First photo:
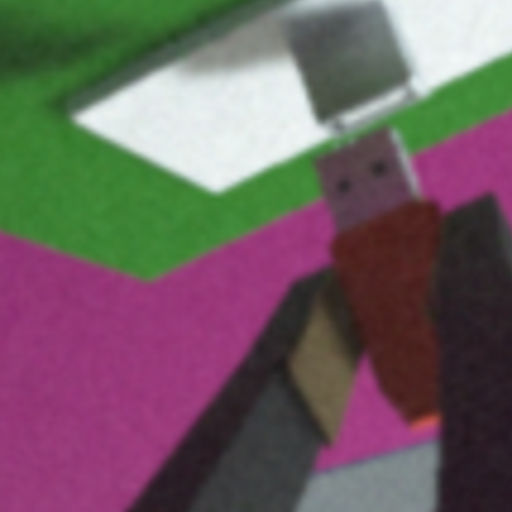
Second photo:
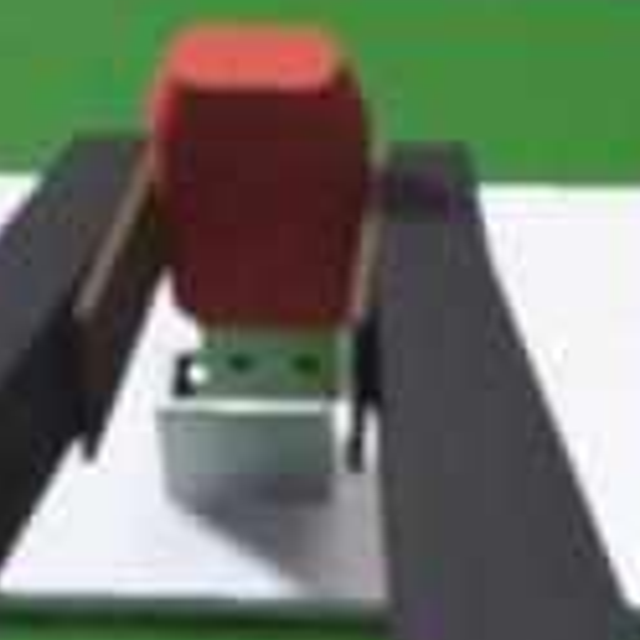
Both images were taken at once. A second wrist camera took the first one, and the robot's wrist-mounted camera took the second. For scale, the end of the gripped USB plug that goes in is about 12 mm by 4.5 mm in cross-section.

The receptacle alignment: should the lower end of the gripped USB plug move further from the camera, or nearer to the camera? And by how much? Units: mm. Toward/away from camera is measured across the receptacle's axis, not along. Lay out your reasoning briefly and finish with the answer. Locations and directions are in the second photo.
The second photo: tip at [278, 381], receptacle at [244, 377]
The first photo: tip at [354, 145], receptacle at [373, 110]
Let g be the gap along the axis, d the offset away from the second photo's camera, and s the offset to the right in the second photo
s ≈ 2.9 mm
In the second photo it looks -0.6 mm out along the axis: 0.58 g + 0.81 d - 0.01 s = -0.6
In the first photo it looks 3.5 mm out along the axis: 0.92 g + 0.37 d + 0.14 s = 3.5
Solving: g = 5.1 mm, d = -4.4 mm
So: 4.4 mm further
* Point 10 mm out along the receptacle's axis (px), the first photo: [396, 172]
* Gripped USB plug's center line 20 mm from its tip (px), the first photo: [401, 275]
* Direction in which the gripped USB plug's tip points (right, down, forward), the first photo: [-0.35, -0.90, 0.25]
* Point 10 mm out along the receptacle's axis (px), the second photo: [237, 307]
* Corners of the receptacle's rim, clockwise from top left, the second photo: [174, 351], [317, 355], [314, 403], [169, 399]
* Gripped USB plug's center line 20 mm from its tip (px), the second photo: [267, 231]
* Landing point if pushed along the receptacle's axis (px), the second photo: [280, 415]
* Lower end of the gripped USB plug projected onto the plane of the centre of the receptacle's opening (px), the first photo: [342, 113]
